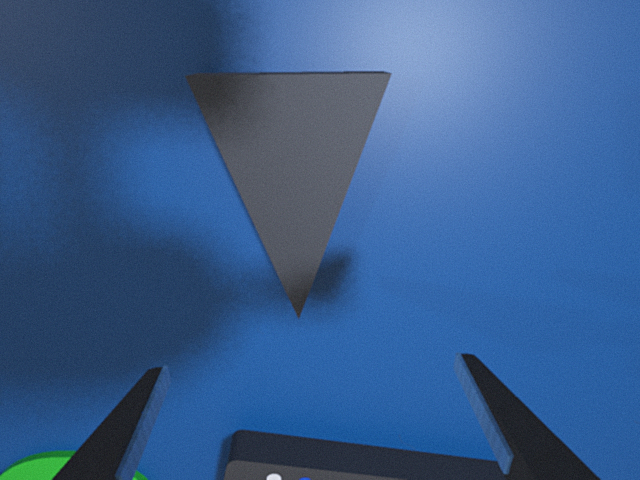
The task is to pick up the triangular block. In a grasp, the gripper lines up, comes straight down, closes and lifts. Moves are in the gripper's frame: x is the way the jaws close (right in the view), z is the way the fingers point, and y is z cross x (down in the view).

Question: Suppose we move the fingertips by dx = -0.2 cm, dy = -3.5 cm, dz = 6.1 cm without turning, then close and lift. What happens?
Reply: It's held firmly, and lifts cleanly.
